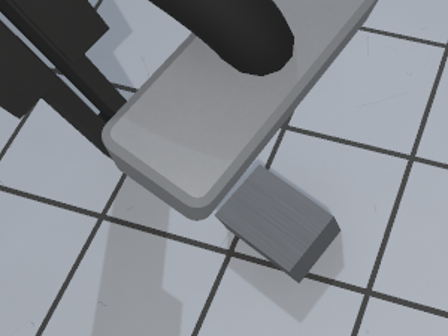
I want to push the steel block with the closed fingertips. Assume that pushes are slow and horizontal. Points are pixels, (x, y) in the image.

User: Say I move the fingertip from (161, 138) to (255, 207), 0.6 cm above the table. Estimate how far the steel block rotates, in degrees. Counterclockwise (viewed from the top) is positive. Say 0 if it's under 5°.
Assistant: 0
